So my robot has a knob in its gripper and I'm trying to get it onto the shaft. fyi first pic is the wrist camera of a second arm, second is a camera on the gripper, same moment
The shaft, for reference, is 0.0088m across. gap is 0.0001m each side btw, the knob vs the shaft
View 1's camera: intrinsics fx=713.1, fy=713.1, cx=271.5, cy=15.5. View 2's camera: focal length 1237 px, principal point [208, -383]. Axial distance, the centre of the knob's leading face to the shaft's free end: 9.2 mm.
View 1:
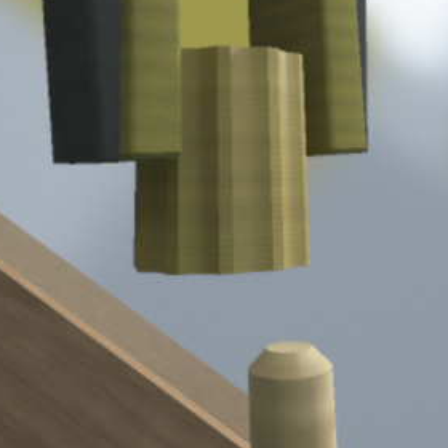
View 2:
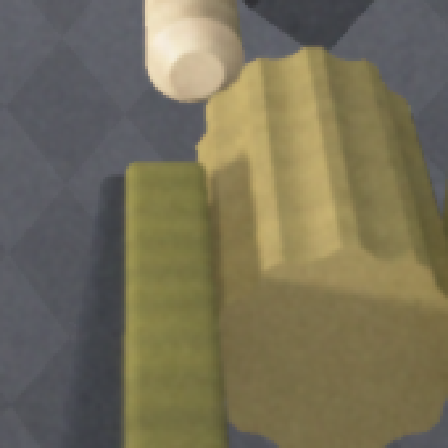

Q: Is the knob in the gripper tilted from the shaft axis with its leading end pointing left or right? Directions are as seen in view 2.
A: Right
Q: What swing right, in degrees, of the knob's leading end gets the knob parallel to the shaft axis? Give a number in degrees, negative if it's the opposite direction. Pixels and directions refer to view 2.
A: -2
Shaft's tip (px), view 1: [288, 346]
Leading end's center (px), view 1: [222, 264]
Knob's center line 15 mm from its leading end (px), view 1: [221, 114]
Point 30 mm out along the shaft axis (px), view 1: [276, 64]
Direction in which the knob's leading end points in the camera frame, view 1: [0.03, 0.97, -0.24]
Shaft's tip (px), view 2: [196, 74]
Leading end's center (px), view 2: [305, 140]
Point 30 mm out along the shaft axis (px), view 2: [220, 365]
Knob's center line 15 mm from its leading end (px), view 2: [329, 288]
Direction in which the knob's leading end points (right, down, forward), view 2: [-0.03, -0.28, 0.96]
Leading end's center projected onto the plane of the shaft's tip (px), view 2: [291, 70]
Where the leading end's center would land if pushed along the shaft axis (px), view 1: [225, 363]
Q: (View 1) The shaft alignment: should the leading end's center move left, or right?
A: Right
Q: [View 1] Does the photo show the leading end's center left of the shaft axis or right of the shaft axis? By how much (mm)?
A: 6 mm left
